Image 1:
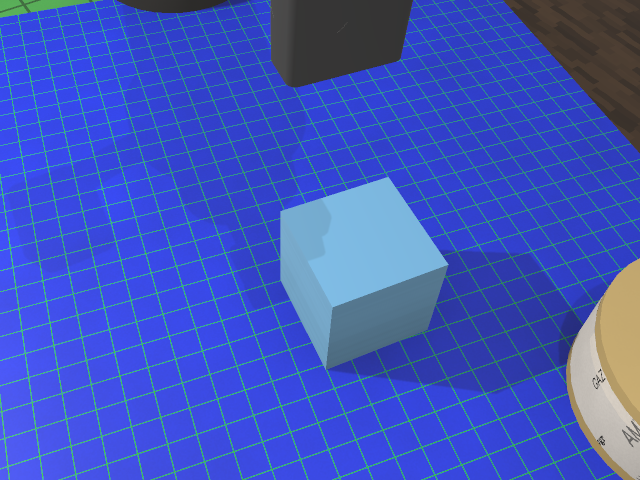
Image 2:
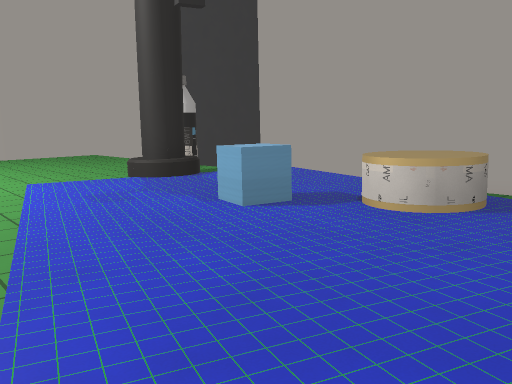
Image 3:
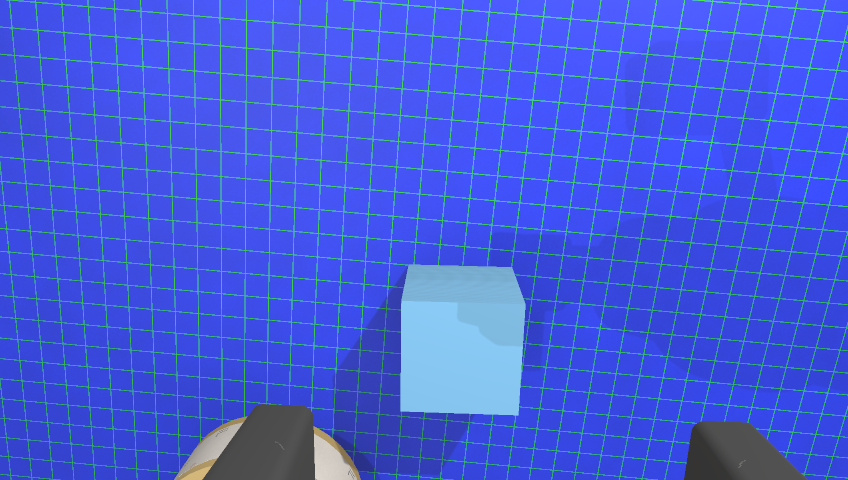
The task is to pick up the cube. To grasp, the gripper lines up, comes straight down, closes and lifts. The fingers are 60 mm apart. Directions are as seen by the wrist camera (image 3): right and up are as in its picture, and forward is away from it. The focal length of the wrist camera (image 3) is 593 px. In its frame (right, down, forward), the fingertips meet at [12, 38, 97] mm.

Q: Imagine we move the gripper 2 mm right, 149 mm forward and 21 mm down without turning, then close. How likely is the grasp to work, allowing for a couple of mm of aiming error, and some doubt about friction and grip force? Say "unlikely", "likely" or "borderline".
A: likely

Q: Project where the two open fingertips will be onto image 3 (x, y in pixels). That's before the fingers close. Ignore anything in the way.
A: [386, 379] and [530, 384]

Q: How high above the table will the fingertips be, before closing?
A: 12 mm
